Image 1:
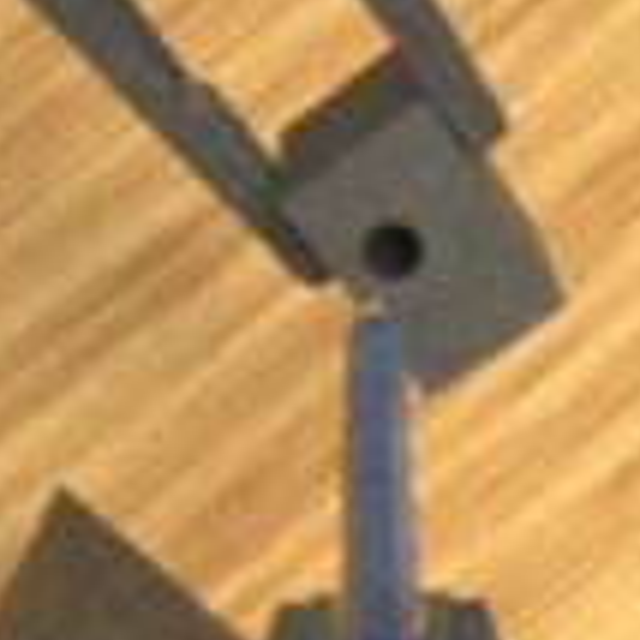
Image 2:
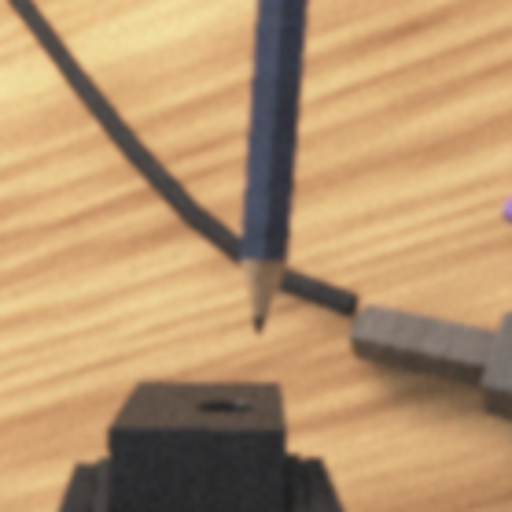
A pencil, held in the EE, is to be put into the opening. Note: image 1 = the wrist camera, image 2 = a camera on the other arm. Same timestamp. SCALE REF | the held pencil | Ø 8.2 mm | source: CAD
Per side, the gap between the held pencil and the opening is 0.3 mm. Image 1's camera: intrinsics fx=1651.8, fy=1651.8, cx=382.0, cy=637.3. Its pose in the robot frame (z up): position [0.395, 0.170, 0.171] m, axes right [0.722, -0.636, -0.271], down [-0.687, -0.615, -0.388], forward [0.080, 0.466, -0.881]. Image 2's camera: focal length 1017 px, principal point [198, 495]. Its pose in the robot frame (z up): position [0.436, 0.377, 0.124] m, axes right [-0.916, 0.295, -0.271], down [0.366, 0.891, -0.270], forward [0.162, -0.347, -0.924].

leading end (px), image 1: [372, 303]
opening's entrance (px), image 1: [392, 253]
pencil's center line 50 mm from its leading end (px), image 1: [377, 483]
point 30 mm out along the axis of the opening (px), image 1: [406, 335]
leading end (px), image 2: [258, 334]
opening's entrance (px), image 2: [226, 406]
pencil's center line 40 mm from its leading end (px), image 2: [279, 43]
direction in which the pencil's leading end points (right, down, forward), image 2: [-0.06, 0.96, 0.27]
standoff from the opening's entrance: 10.8 mm
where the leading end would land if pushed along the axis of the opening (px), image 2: [257, 406]
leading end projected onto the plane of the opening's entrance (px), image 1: [368, 275]
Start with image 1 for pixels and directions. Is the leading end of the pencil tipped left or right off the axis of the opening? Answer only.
right
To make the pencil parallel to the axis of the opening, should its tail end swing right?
yes
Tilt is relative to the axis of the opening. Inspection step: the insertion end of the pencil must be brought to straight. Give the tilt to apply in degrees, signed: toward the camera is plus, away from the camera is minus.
-2°
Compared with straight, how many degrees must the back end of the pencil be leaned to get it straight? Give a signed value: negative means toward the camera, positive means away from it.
-2°
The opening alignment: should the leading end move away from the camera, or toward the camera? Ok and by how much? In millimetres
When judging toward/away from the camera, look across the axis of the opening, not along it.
toward, 2.7 mm
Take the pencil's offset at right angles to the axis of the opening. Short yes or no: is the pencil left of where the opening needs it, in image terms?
Yes
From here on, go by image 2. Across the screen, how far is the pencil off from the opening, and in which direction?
4.7 mm to the right
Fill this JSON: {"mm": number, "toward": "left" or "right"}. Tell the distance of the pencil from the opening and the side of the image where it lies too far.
{"mm": 4.7, "toward": "right"}
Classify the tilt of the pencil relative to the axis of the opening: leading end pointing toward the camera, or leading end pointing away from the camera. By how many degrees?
0°
